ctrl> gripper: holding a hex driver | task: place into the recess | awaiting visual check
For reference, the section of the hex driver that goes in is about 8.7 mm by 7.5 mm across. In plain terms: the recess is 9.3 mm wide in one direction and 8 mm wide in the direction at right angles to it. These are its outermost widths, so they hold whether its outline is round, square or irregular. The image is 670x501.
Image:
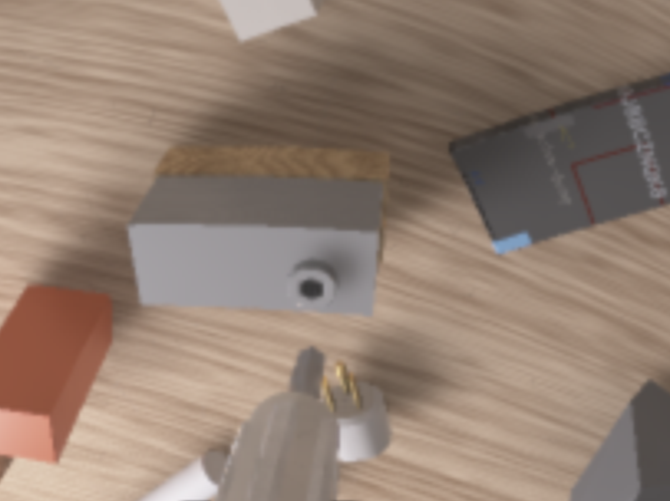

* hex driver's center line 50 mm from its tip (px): [291, 442]
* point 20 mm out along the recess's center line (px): [304, 324]
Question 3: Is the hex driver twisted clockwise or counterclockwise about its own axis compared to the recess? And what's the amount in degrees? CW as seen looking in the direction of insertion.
Hard to tell from this view: somewhere between 34 deg clockwise and 3 deg counterclockwise. I'd look again from closer, or from another side.
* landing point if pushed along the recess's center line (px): [327, 276]
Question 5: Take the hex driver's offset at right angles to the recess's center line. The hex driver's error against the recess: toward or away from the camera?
Toward
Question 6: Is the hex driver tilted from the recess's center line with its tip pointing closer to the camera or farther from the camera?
farther
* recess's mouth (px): [311, 289]
